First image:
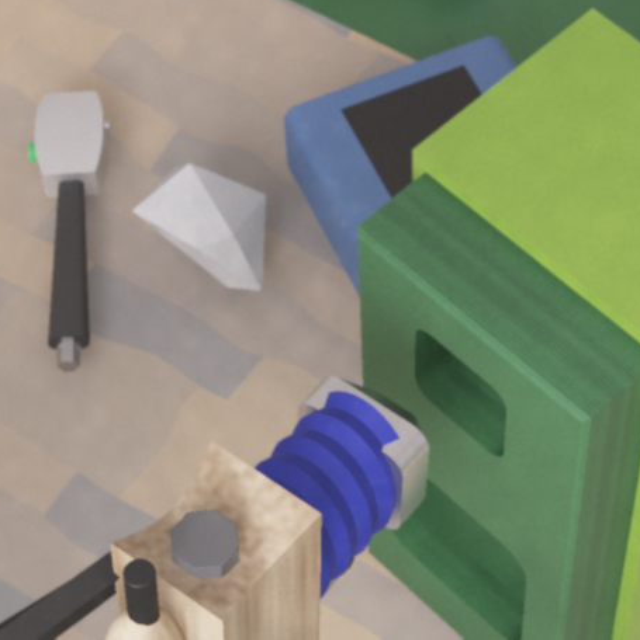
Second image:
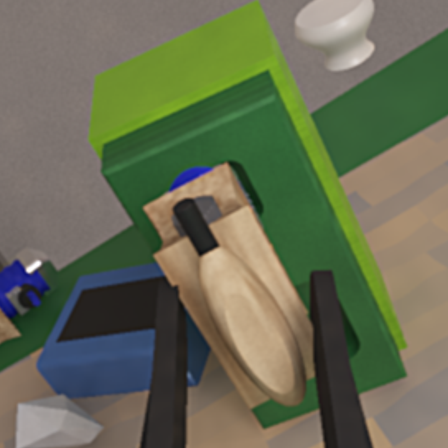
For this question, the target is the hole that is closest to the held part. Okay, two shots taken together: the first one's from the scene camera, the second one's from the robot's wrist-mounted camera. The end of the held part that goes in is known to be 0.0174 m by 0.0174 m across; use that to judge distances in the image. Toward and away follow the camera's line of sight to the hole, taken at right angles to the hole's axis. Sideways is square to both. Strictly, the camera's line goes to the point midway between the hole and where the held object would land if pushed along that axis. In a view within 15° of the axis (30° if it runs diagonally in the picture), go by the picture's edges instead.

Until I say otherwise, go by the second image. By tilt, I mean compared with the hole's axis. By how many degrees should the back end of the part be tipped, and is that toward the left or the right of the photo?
7°, toward the left.
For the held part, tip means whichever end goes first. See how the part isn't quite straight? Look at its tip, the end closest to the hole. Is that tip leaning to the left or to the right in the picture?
Left
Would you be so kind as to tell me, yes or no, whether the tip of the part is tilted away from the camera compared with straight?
Yes
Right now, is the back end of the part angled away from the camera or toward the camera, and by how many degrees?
Toward the camera, 7 degrees
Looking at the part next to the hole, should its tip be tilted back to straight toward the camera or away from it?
Its tip should be tilted back toward the camera.
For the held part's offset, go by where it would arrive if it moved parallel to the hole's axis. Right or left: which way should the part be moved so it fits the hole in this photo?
right
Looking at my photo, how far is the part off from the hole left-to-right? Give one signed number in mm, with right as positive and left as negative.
-2.8 mm
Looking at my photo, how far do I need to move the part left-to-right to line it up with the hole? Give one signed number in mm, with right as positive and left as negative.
+2.8 mm
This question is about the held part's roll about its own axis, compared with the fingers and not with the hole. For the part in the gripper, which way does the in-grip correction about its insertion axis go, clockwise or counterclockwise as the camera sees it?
clockwise
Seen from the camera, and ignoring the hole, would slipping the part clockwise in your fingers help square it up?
Yes
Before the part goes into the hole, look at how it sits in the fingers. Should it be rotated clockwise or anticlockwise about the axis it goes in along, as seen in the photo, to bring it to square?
It should be rotated clockwise.
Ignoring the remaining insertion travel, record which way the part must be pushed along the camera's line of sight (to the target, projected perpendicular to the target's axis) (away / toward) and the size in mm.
Away, 7.8 mm
